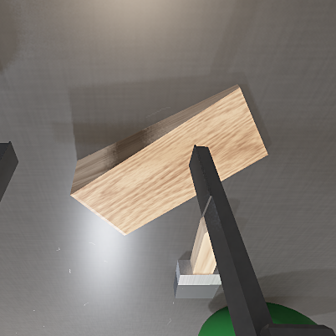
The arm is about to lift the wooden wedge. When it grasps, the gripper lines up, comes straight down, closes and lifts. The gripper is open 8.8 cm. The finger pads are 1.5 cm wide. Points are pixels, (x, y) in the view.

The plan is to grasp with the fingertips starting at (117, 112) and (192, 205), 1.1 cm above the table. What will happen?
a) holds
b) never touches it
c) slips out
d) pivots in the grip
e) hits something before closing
a
